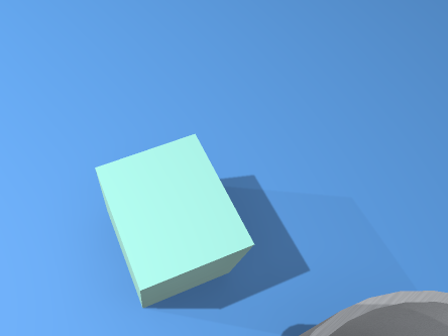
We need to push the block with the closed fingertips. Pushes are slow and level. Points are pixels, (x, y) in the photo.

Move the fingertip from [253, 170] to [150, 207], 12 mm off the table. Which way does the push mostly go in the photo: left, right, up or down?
left

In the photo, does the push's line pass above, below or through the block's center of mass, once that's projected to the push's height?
Above it

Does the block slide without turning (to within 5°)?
No.
